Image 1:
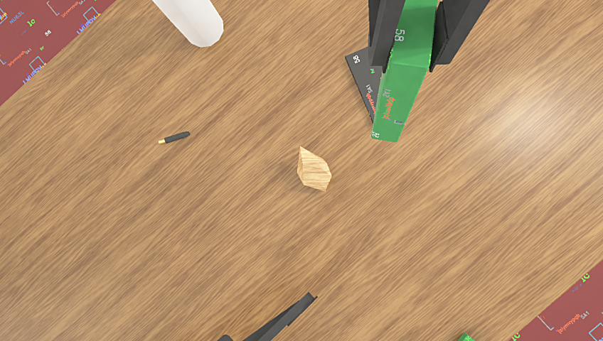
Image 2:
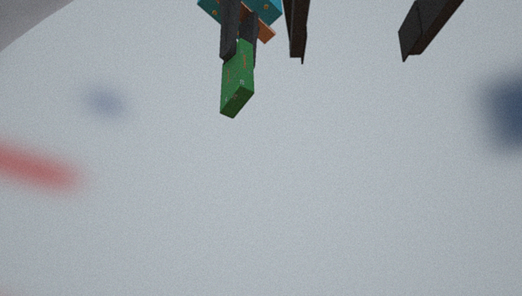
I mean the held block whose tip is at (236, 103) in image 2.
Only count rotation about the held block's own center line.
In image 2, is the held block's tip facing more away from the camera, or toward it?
toward
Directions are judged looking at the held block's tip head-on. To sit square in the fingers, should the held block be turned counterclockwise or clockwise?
clockwise
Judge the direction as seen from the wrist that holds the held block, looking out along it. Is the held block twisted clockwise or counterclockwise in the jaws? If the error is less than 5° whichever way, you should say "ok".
clockwise
